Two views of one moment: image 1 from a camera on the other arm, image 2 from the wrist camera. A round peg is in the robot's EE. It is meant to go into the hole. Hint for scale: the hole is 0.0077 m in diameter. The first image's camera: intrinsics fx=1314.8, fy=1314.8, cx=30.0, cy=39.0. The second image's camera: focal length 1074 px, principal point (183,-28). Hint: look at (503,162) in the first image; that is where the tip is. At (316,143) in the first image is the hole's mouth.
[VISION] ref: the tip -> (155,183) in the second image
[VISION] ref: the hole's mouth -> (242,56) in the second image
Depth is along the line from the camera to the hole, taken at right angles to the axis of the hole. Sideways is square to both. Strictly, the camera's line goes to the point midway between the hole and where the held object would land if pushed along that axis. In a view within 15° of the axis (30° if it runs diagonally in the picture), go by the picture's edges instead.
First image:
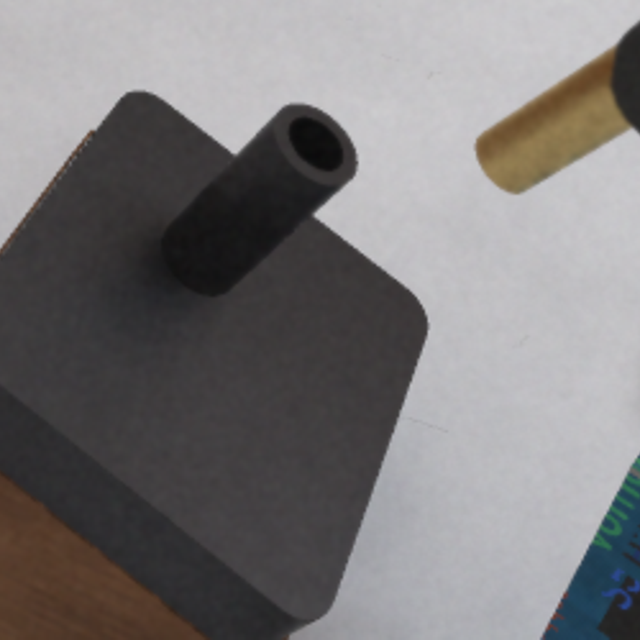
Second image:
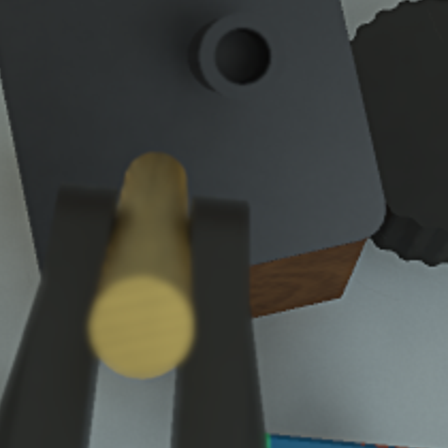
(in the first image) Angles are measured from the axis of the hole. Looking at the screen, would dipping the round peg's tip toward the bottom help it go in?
Yes

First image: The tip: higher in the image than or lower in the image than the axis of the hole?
lower

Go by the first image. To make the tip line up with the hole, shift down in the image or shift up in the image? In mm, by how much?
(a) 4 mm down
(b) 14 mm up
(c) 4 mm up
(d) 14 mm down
b

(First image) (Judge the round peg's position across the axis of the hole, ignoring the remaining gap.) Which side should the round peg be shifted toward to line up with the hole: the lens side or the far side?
the far side

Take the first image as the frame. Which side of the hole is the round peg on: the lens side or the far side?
the lens side

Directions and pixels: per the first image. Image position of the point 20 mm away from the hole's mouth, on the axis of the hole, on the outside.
(419,43)

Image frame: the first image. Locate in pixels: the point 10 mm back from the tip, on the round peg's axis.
(580,113)

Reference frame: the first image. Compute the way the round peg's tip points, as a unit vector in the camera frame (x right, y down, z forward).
[-0.44, 0.51, 0.74]

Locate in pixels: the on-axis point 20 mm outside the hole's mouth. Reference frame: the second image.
(261,56)

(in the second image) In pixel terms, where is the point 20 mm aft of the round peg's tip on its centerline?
(151,230)

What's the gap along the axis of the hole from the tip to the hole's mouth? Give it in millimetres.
25 mm

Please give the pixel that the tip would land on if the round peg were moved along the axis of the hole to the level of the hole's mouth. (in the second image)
(150,160)

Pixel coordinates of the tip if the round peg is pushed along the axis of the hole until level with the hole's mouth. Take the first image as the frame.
(354,282)

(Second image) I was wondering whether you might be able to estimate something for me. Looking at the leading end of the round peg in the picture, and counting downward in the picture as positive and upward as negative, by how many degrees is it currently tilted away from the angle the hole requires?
-5.4°

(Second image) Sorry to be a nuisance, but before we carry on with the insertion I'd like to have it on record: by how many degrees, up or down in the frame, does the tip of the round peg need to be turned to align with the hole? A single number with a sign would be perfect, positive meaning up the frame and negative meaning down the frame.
-5.4°
